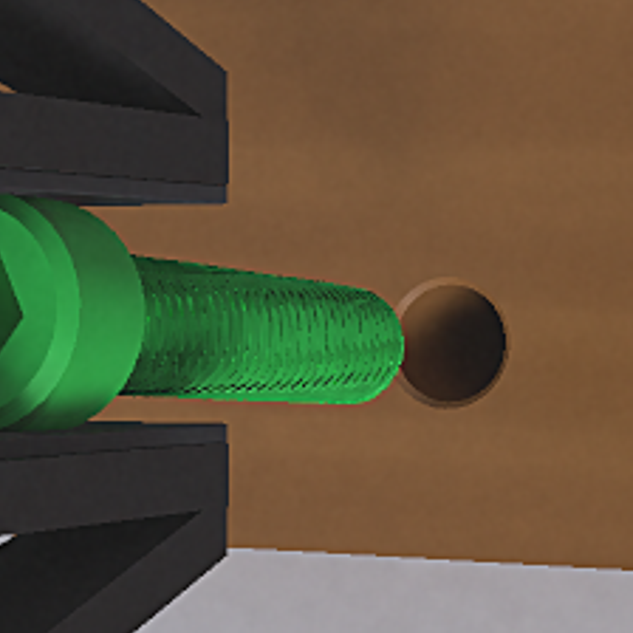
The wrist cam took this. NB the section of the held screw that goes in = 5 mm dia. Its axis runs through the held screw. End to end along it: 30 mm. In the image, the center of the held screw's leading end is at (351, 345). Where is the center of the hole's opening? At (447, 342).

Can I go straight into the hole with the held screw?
Not yet. Move the held screw 0.5 mm toward the top of the picture. Then push it straight in.
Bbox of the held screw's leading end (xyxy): [298, 287, 405, 403]
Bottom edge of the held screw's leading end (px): (346, 403)
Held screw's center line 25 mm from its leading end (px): (42, 317)
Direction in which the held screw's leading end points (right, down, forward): [0.25, 0.05, 0.97]
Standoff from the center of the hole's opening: 11.5 mm
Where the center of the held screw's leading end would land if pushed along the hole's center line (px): (453, 354)
